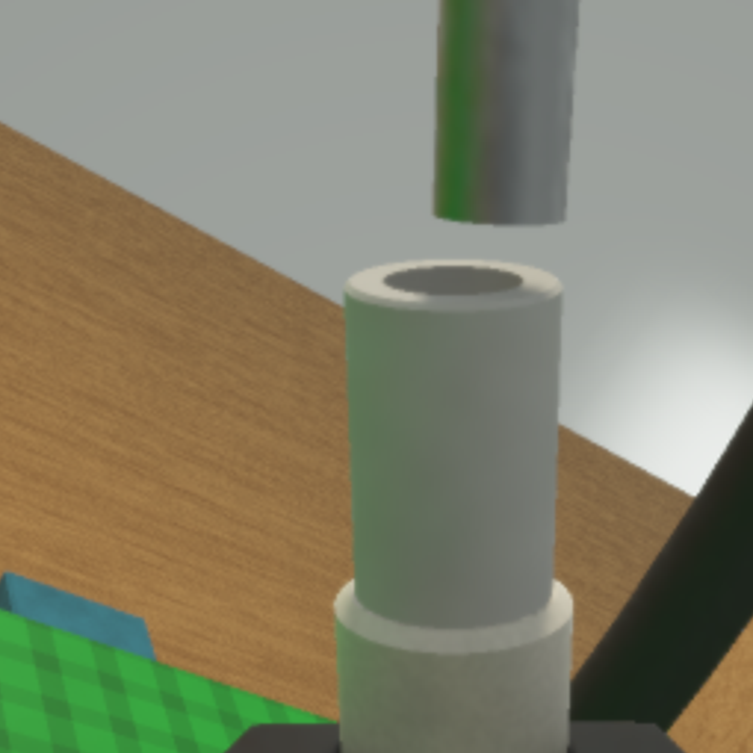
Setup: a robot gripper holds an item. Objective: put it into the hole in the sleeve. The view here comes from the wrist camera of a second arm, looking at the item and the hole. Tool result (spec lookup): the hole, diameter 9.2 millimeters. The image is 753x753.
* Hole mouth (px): [453, 280]
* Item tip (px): [498, 217]
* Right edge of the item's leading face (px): [565, 219]
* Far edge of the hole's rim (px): [454, 265]
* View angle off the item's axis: 83°
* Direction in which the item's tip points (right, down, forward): [-0.04, 0.90, 0.44]
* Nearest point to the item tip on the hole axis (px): [453, 213]
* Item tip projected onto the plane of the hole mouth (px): [498, 284]
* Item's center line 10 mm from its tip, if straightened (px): [501, 41]
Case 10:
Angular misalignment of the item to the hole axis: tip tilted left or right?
Left
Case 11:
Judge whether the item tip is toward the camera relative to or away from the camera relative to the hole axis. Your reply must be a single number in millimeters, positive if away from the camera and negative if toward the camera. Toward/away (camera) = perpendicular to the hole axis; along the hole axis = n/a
-1.4
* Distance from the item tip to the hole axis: 3.2 mm
